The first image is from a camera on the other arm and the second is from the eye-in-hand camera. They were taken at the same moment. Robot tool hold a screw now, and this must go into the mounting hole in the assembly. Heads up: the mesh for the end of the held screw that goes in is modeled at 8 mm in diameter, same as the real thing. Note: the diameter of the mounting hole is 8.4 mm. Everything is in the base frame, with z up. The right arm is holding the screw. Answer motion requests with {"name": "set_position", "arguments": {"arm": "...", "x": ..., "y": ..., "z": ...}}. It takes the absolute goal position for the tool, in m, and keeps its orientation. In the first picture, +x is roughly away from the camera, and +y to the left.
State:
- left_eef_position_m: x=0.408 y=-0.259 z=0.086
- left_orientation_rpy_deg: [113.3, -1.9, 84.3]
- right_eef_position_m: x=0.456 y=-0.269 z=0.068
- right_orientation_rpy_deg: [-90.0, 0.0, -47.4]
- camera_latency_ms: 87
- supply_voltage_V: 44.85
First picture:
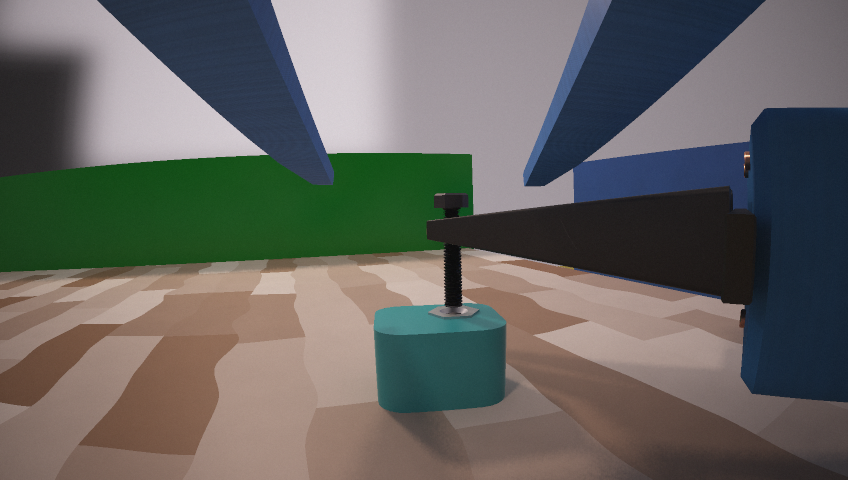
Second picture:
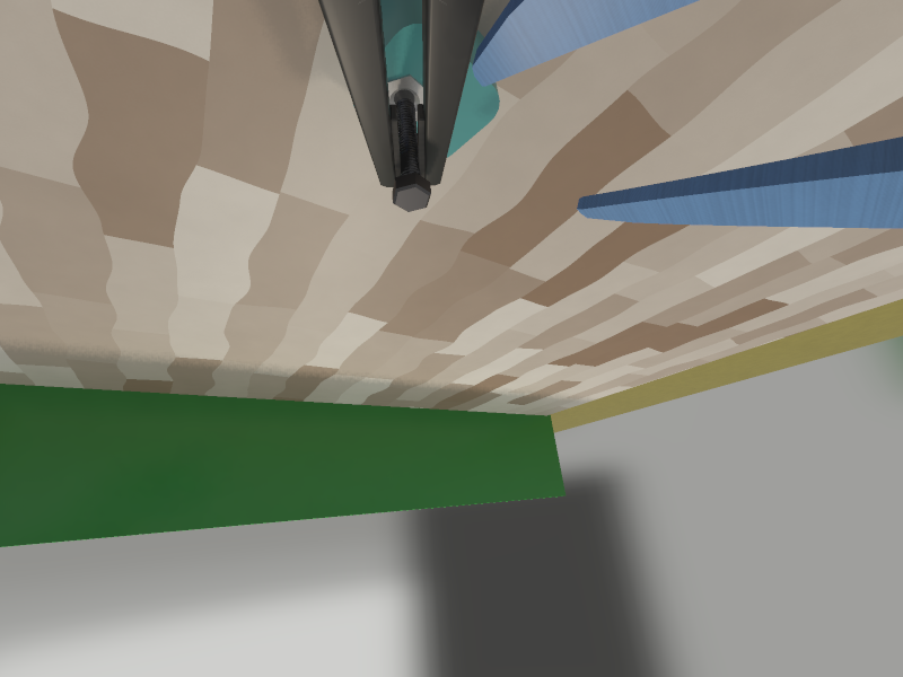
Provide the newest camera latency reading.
87 ms
